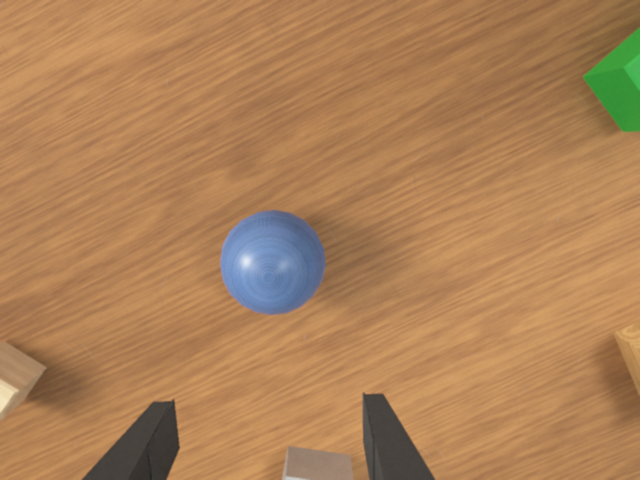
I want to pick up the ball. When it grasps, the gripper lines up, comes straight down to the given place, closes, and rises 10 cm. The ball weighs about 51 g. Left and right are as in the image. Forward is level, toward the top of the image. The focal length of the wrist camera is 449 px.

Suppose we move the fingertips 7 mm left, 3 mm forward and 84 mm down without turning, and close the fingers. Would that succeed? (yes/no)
no

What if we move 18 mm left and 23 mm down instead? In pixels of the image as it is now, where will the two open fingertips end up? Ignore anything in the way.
(148, 385) and (308, 380)

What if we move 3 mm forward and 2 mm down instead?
(178, 412) and (362, 406)

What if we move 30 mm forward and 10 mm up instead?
(160, 350) and (368, 343)

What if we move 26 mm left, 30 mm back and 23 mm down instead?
(132, 457) and (287, 451)

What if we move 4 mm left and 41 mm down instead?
(195, 361) and (341, 356)

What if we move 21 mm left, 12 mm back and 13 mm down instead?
(132, 432) and (300, 426)

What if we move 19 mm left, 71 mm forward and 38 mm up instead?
(6, 234) and (299, 225)
